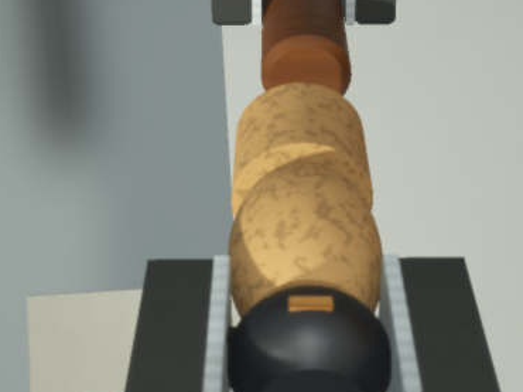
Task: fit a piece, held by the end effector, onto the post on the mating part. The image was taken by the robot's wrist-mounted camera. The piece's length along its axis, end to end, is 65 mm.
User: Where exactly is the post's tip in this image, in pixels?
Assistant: (306, 79)
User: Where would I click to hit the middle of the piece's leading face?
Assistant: (299, 137)
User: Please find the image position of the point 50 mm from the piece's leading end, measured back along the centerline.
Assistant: (307, 325)
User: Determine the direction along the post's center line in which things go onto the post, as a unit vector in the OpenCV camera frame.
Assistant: [-0.02, -0.53, 0.85]
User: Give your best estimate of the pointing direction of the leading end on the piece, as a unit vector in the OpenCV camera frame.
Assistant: [-0.02, -0.53, 0.85]
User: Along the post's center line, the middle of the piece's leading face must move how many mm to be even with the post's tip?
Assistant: 27 mm
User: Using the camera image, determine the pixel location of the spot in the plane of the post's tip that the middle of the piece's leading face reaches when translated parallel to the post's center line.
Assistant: (296, 69)
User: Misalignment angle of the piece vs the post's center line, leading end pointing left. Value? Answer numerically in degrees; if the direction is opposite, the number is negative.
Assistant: 0.0
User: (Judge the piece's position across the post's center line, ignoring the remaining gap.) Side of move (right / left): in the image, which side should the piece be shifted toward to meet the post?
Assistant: Right
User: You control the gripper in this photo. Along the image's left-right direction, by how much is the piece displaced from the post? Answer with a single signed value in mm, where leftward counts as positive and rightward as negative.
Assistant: +2 mm
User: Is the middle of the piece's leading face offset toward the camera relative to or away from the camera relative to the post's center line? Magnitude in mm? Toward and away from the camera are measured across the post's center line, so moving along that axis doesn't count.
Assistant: Toward, 3 mm
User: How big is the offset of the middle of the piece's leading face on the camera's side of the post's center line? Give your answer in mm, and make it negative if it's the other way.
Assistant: 3
